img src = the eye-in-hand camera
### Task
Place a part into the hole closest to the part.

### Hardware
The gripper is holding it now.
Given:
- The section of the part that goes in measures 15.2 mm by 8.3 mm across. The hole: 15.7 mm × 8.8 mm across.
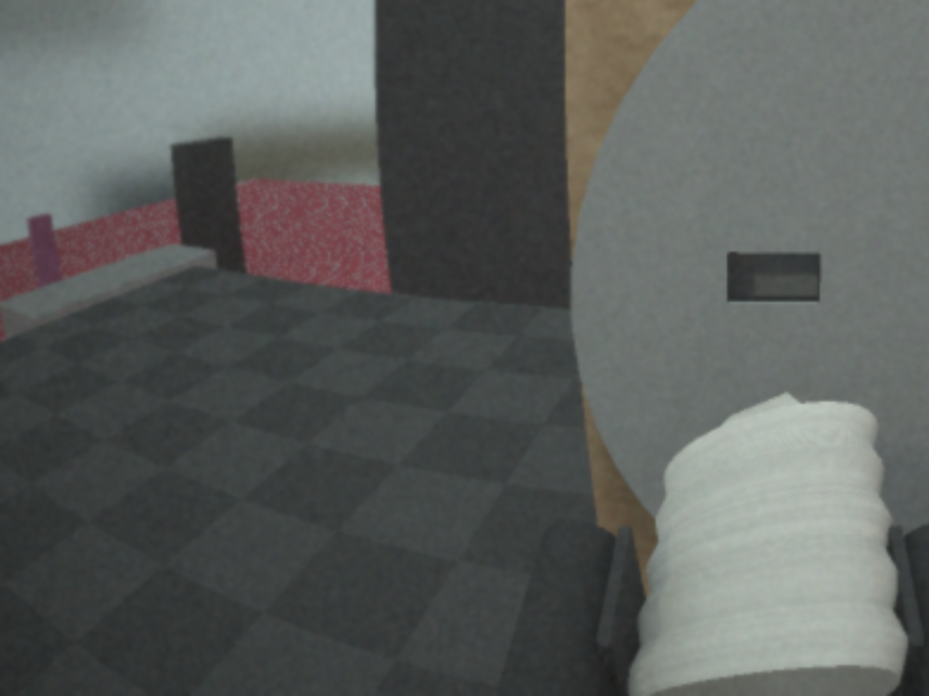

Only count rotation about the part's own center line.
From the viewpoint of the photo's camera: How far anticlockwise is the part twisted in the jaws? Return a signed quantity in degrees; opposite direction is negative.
+31

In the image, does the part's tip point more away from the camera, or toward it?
Away

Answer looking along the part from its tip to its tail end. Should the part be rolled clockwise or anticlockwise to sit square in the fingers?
Anticlockwise

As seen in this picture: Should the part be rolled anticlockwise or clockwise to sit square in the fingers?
Clockwise

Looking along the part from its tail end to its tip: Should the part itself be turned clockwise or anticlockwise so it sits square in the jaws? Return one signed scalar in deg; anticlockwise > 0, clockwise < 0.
-31
